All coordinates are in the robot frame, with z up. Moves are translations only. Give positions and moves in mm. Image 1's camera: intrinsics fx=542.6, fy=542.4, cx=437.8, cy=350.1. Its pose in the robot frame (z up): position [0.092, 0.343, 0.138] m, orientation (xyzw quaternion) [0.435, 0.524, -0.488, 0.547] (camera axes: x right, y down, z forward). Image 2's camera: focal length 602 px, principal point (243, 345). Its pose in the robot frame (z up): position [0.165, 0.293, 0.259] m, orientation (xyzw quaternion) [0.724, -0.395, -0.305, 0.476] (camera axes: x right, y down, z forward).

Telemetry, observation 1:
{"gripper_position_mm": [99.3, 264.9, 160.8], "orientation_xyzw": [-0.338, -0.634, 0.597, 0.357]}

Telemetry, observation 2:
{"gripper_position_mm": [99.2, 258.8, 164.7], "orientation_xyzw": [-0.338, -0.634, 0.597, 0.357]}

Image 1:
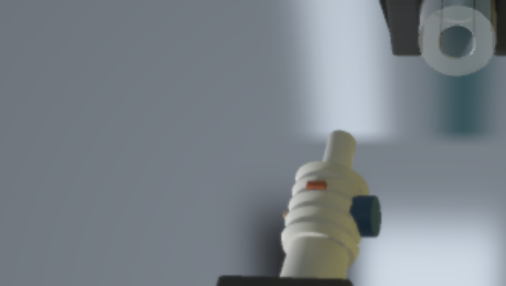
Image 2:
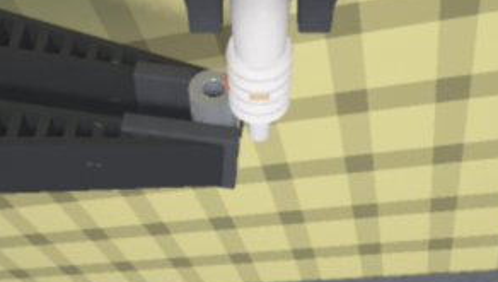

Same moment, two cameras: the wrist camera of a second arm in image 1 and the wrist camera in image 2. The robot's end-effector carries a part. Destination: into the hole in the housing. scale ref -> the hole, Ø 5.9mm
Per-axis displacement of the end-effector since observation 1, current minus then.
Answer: [-0.1, -6.1, 3.9]

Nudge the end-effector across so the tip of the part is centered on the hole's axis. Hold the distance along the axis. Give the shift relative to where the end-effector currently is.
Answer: [-7.1, 10.5, -21.2]
